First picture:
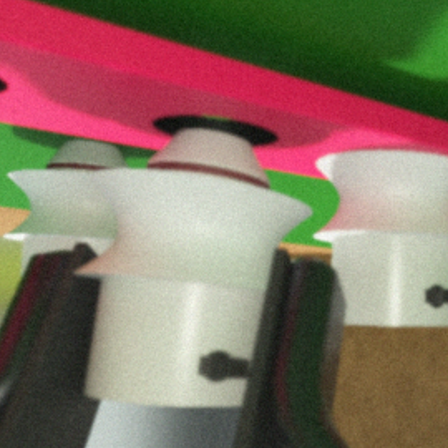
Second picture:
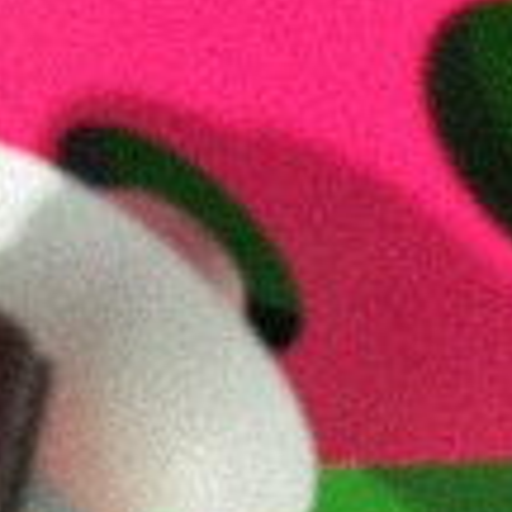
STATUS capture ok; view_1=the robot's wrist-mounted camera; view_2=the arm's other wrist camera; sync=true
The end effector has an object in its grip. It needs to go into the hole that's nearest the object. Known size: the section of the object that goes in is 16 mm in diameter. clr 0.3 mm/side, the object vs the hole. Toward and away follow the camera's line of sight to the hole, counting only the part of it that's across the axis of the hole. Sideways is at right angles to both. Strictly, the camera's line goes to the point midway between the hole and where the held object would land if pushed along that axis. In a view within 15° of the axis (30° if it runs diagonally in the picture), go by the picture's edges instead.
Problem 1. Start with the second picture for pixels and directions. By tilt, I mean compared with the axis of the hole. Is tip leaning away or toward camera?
away

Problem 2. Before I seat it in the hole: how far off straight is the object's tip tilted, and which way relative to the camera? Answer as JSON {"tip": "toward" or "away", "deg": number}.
{"tip": "away", "deg": 5}

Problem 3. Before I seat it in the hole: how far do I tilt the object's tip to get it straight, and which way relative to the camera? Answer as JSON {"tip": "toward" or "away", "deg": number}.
{"tip": "toward", "deg": 5}

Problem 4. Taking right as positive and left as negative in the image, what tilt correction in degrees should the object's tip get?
2°

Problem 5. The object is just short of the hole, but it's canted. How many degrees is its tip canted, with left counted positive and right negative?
+2°

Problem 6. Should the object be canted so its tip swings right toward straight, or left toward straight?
Right
